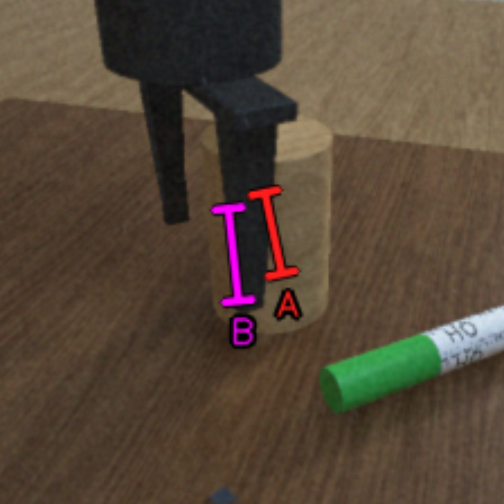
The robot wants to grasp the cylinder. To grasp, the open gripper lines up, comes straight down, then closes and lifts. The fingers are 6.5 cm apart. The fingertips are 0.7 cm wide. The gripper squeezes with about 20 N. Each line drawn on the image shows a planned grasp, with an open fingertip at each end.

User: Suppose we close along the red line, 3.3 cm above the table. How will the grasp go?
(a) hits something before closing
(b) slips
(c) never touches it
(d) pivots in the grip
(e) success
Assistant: e
